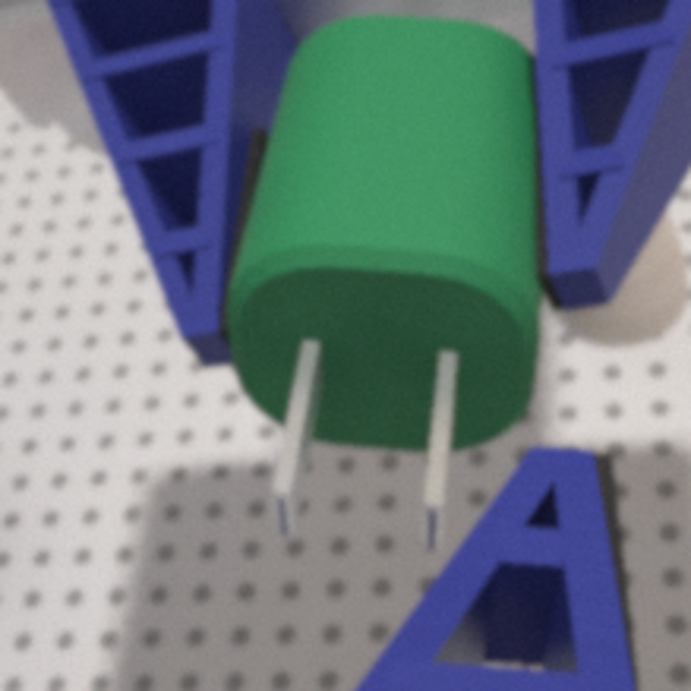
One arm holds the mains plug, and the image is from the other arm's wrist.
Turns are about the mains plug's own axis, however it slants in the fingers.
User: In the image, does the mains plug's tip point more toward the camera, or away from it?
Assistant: toward

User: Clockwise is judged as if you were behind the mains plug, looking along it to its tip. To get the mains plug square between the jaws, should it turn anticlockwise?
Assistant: no
